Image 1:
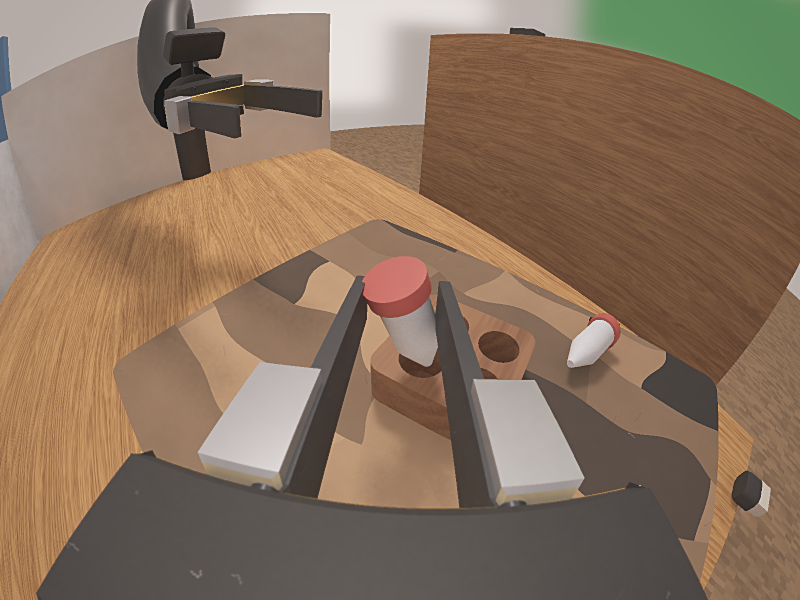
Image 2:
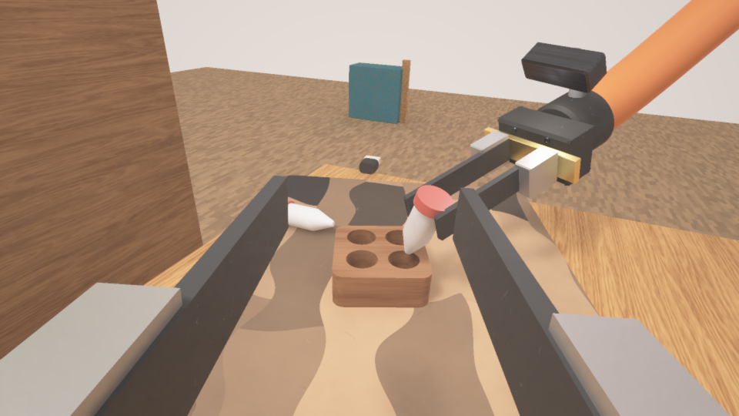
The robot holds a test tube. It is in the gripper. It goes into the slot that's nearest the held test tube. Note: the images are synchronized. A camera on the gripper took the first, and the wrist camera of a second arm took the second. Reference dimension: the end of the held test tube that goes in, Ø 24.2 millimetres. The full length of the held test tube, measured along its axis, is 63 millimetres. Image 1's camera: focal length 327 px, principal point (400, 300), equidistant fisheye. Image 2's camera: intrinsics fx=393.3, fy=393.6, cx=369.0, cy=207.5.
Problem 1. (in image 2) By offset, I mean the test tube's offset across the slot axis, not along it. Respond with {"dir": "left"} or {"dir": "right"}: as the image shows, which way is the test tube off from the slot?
{"dir": "right"}

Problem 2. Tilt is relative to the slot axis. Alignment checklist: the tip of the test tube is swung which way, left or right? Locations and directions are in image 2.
left

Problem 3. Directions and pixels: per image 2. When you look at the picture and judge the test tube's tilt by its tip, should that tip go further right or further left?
The tip should go further right.

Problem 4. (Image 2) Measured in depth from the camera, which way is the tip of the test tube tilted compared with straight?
Away from the camera

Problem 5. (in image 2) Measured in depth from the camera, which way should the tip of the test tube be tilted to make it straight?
Toward the camera

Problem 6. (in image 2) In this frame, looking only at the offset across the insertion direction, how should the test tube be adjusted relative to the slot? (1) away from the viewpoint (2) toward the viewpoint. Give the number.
2

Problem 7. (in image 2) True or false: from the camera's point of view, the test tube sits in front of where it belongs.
False
